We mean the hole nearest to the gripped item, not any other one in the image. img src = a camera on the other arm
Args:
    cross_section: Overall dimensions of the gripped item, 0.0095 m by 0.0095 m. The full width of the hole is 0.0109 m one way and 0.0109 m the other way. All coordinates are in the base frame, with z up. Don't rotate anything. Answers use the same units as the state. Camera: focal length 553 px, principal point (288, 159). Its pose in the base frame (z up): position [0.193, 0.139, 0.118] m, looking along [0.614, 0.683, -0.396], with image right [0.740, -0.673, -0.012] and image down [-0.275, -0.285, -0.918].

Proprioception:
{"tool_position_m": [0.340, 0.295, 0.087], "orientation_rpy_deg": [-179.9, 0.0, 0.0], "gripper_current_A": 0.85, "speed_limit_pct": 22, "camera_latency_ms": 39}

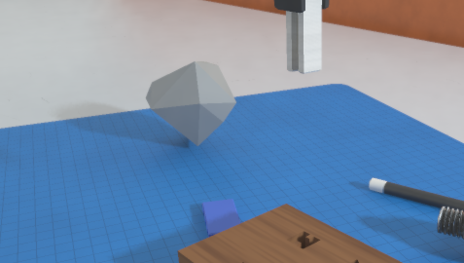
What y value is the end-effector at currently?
0.295 m
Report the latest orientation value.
[-179.9, 0.0, 0.0]
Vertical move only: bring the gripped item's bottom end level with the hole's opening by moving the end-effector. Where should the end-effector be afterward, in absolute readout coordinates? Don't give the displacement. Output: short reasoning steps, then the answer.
Now at [0.340, 0.295, 0.087]
Move by [0.000, 0.000, -0.077]
x: 0.340 + 0.000 = 0.340
y: 0.295 + 0.000 = 0.295
z: 0.087 - 0.077 = 0.010
Answer: [0.340, 0.295, 0.010]
